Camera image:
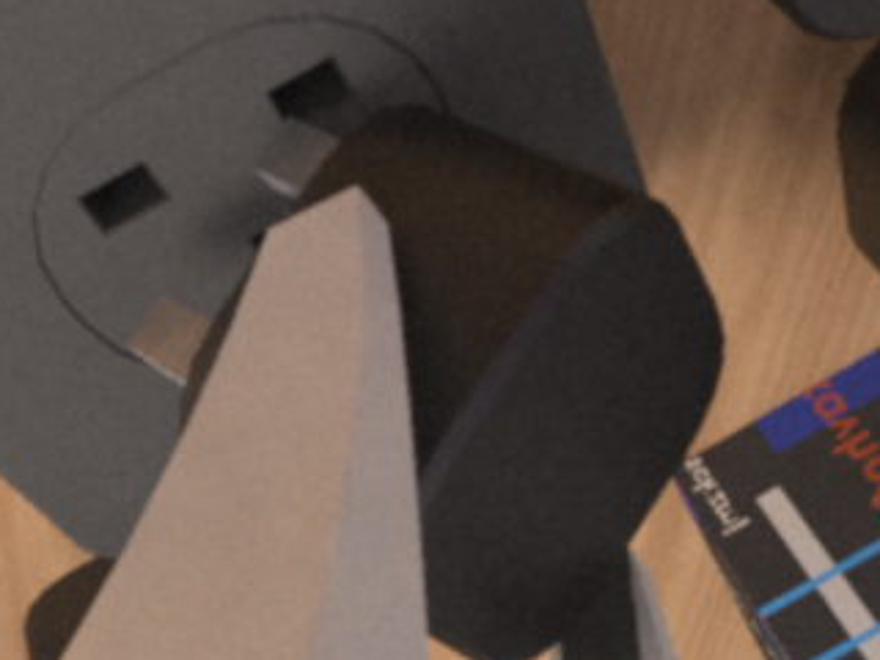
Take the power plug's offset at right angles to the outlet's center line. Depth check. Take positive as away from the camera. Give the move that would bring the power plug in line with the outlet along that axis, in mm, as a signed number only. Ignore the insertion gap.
-4

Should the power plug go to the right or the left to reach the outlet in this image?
The right

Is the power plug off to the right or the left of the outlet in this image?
The left

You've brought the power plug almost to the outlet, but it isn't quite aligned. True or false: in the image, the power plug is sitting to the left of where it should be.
True

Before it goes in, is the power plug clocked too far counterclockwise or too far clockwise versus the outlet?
counterclockwise

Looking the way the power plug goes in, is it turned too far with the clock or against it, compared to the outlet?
Against it

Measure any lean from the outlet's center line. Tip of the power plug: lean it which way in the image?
Right

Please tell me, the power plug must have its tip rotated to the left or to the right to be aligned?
To the right.

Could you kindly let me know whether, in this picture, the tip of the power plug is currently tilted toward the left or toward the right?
The tip is tilted toward the left.
